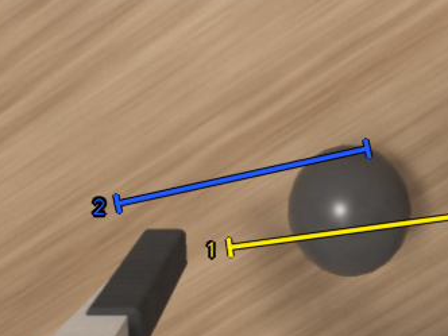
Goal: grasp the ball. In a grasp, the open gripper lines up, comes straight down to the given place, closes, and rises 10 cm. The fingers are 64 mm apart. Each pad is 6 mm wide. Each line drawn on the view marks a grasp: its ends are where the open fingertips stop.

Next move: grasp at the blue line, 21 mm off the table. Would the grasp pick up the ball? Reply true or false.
false
